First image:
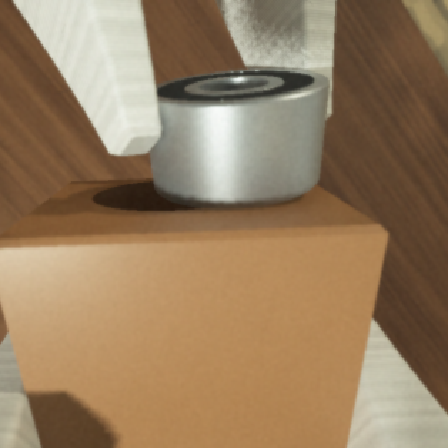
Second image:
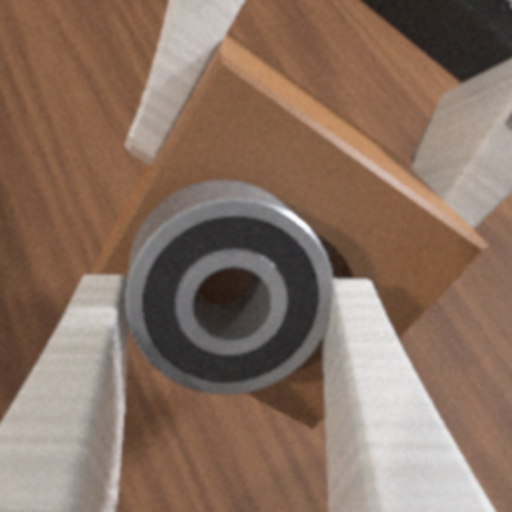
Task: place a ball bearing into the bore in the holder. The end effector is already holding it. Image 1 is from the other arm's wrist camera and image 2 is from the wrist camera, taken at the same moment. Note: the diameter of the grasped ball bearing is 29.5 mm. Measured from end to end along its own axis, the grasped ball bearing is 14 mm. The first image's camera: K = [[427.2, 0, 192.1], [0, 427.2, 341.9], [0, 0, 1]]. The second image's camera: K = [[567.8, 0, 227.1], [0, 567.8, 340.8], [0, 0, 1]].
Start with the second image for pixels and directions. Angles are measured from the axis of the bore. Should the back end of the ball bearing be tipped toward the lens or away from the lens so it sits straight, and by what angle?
Away from the lens, 6°
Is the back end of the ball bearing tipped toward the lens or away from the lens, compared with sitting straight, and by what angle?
Toward the lens, 6°
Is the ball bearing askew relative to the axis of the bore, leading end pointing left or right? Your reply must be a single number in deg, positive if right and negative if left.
-8
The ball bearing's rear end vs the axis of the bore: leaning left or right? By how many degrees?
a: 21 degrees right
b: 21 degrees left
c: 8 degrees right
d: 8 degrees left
c
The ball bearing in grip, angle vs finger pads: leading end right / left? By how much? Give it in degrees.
left, 7 degrees
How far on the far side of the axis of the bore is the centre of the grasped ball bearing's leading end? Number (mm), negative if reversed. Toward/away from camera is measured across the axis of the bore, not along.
-8
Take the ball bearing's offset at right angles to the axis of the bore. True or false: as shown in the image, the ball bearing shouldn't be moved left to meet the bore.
True
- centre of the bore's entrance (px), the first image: (173, 192)
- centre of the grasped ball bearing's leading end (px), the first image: (234, 176)
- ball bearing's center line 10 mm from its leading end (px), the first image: (234, 115)
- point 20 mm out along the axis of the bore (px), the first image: (166, 65)
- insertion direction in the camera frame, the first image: [0.03, 0.87, 0.50]
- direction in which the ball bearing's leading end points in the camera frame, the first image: [0.08, 0.77, 0.63]
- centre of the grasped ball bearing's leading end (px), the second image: (220, 272)
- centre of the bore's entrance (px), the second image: (270, 305)
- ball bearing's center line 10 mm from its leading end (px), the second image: (228, 293)
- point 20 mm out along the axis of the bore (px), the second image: (278, 371)
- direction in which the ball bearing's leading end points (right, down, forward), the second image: [-0.13, -0.42, 0.90]
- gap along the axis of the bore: 3 mm
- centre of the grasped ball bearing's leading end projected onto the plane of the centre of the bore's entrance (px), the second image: (220, 265)
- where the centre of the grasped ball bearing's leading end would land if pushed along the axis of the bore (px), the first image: (234, 192)
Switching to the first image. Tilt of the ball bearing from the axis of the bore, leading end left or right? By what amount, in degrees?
right, 2 degrees
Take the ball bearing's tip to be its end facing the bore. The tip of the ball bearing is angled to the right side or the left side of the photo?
It is angled to the right side.
